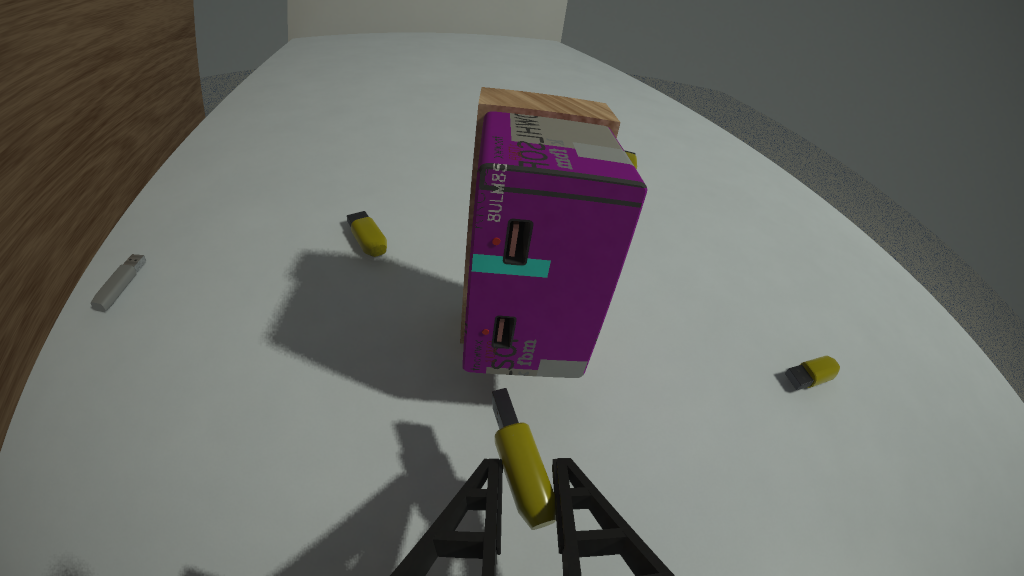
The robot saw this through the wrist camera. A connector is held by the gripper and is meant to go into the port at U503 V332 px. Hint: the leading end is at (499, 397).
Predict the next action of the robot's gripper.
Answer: Swing the connector's back end 16.6 degrees left and 10.2 degrees to the near side, pivoting on its leading end. Roll it 7.2 degrees clockwise, as seen from its back end. Shift the connector 1.5 mm right and 15.9 mm to the near side. Then slide it straight in.
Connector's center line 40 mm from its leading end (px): (543, 522)
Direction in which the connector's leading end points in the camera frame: [-0.31, -0.73, 0.61]
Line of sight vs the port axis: 45.9 degrees
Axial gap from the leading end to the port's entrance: 12.2 mm
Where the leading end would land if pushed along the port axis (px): (499, 367)
